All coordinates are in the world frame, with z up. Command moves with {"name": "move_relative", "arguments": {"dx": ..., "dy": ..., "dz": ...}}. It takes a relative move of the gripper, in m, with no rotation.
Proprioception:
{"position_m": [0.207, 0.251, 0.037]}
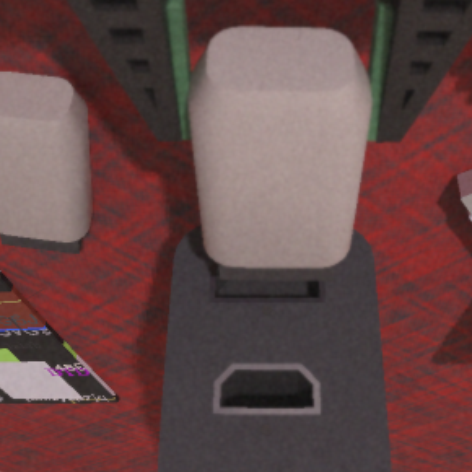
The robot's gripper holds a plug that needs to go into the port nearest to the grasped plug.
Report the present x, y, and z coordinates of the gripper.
[0.207, 0.251, 0.037]
